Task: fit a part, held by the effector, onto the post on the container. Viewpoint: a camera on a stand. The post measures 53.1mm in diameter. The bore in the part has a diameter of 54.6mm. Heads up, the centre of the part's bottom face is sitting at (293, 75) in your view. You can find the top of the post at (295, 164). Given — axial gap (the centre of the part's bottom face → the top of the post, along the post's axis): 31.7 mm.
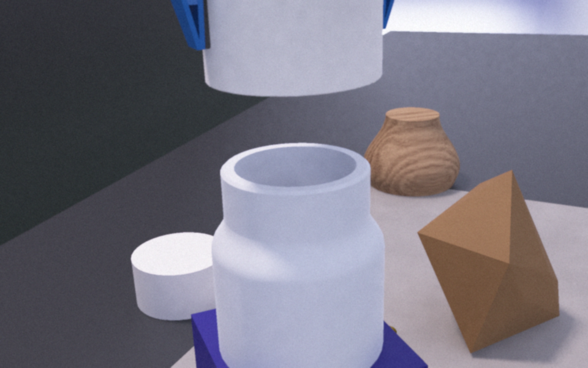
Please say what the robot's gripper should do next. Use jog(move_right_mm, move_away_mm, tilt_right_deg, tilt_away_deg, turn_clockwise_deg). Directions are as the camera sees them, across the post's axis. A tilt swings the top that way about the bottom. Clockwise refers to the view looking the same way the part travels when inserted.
jog(-0.5, -0.2, 0, 0, 0)
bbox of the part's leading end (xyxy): [206, 59, 381, 96]
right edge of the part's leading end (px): (381, 72)
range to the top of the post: 23.4 cm
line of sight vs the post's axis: 71°
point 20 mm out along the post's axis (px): (293, 109)
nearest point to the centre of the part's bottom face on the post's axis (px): (292, 76)
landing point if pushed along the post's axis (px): (296, 164)
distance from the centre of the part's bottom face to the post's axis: 0.5 mm
